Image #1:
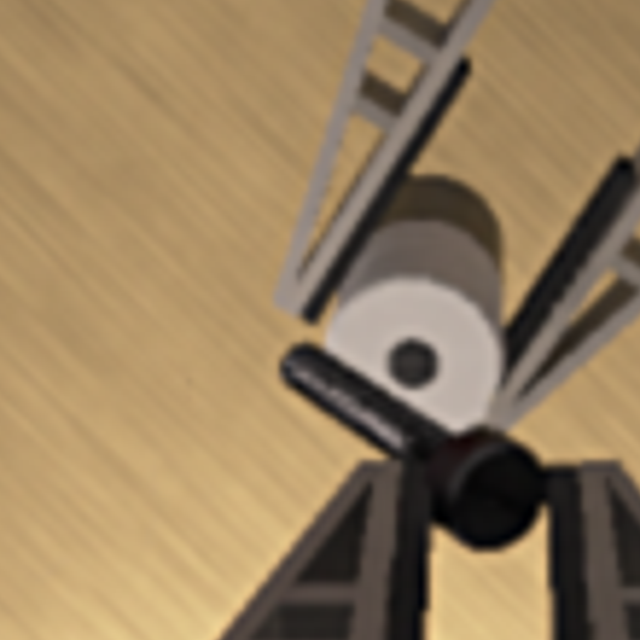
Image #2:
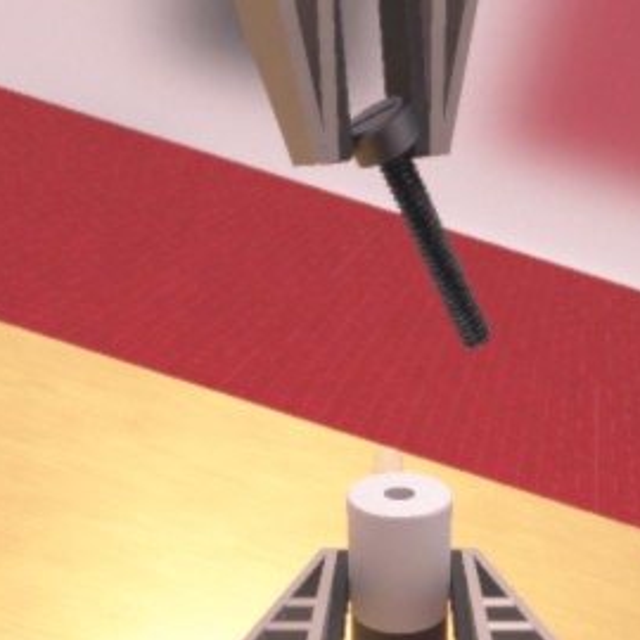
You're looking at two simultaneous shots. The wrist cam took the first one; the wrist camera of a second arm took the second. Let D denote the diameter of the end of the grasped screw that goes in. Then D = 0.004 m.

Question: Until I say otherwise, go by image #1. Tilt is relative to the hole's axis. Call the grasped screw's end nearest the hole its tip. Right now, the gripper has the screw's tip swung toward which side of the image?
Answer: Left
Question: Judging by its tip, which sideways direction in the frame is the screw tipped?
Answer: Left
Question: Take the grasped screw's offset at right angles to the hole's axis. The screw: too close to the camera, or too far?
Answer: Too close
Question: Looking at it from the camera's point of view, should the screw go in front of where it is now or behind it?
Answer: behind
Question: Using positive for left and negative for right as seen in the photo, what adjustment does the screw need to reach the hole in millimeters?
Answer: -9 mm
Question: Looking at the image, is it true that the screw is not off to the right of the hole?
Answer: Yes
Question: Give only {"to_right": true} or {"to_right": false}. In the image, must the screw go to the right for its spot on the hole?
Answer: {"to_right": true}
